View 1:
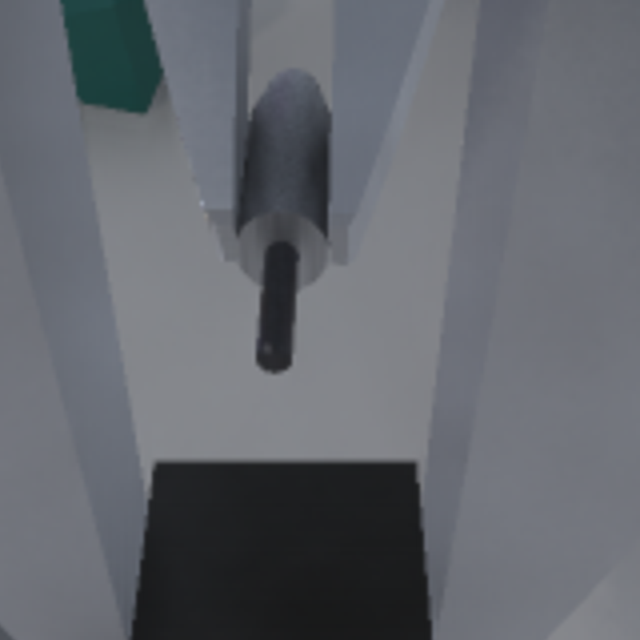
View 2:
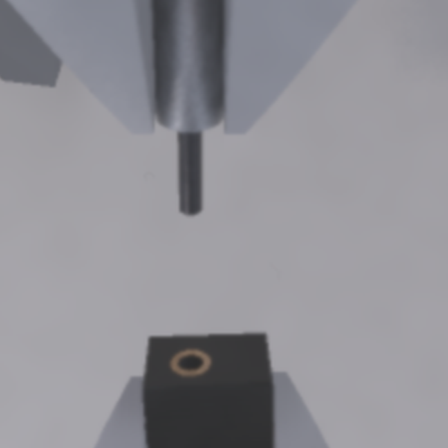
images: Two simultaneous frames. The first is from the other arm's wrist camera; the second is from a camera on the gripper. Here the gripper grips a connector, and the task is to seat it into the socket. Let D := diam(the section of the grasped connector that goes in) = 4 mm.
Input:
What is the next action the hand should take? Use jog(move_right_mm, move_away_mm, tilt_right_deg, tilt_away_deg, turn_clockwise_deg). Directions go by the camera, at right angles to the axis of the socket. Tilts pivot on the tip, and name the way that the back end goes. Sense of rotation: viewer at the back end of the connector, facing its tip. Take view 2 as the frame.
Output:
jog(-1.3, -2.8, -2, 9, 0)
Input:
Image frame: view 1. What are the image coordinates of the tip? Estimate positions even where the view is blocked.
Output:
[273, 362]
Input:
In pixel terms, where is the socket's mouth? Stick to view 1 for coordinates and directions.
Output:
[253, 514]
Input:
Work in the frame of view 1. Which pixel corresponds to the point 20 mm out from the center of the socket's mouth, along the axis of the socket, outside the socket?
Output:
[259, 385]
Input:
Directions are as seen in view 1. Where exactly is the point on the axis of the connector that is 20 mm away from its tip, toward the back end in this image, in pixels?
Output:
[282, 241]
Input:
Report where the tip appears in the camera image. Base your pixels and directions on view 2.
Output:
[190, 211]
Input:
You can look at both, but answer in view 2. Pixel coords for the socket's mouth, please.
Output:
[190, 362]
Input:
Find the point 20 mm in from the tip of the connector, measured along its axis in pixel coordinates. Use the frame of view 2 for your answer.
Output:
[189, 104]
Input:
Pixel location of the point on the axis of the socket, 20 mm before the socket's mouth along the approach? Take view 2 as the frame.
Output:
[185, 264]
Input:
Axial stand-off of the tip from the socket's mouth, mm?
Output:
28.4 mm
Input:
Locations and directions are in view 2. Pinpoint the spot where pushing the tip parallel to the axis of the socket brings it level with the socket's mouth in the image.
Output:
[197, 352]
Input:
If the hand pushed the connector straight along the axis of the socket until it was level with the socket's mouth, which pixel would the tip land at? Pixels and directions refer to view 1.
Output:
[267, 538]
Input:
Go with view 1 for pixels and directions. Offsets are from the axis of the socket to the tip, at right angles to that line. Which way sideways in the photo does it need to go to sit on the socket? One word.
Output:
left
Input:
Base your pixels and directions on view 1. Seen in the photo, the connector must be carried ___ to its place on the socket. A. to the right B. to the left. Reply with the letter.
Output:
B
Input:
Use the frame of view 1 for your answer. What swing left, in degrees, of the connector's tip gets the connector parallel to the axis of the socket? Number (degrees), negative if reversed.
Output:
-1.6
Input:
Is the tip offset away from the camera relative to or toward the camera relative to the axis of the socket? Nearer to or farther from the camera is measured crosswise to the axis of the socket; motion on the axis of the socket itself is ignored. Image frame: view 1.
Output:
Away
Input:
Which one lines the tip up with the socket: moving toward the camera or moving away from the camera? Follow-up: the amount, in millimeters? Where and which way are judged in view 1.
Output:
2.7 mm toward
